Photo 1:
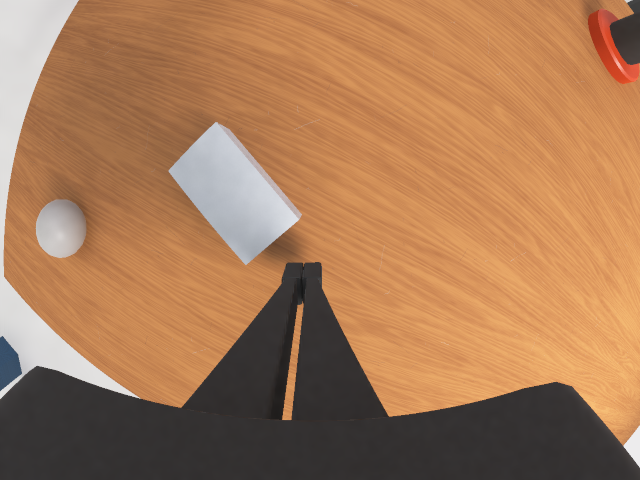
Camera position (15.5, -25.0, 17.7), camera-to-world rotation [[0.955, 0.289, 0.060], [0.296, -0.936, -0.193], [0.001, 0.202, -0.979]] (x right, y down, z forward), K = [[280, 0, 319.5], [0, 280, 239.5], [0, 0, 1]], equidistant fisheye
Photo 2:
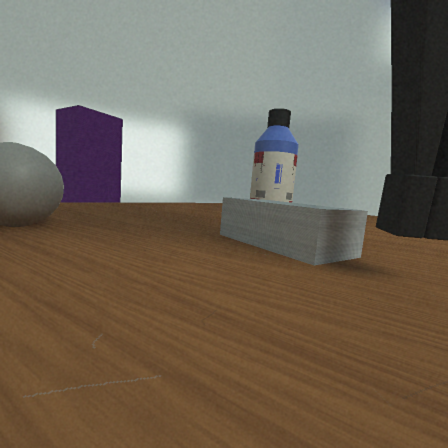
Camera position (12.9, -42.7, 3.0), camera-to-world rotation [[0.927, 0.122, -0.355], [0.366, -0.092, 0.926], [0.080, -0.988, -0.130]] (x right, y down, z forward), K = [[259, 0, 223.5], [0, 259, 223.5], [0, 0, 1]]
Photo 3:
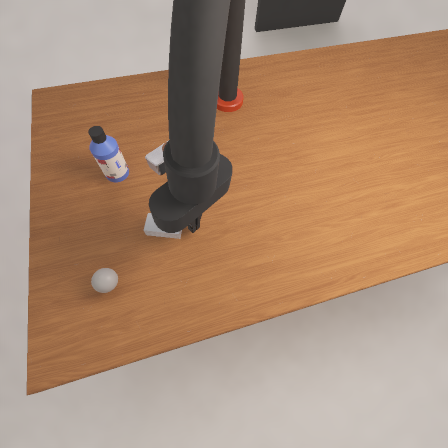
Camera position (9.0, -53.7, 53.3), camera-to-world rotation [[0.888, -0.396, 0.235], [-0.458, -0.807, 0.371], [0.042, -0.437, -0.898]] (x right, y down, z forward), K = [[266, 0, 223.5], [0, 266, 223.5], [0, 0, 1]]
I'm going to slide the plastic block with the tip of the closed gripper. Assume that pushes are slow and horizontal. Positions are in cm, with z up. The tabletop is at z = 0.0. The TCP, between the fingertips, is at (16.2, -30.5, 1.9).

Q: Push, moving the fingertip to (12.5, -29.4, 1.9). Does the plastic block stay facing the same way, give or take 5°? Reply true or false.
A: false

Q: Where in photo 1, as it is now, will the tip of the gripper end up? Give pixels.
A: (248, 240)

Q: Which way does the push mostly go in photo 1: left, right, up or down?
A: left

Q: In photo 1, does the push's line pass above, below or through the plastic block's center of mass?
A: Below it
